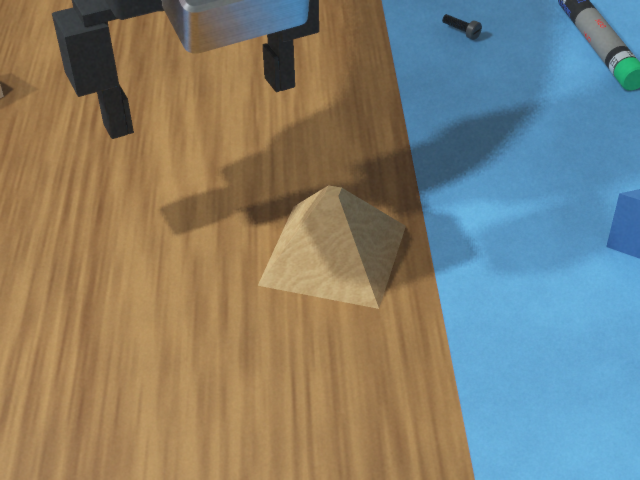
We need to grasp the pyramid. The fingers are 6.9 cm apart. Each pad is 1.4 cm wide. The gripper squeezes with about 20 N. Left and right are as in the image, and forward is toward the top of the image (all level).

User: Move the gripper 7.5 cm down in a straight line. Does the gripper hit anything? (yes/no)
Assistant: yes
